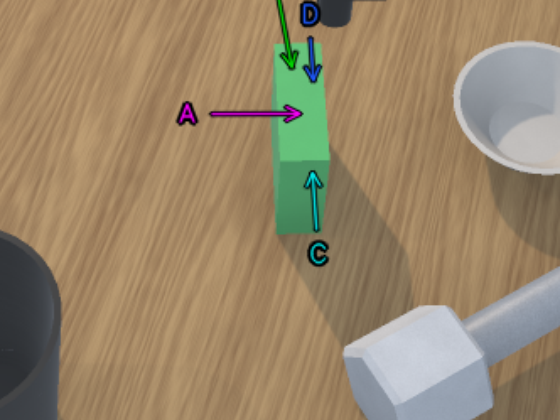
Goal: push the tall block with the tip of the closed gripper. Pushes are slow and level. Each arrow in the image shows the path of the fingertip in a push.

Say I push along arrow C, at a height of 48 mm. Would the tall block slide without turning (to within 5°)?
Yes.
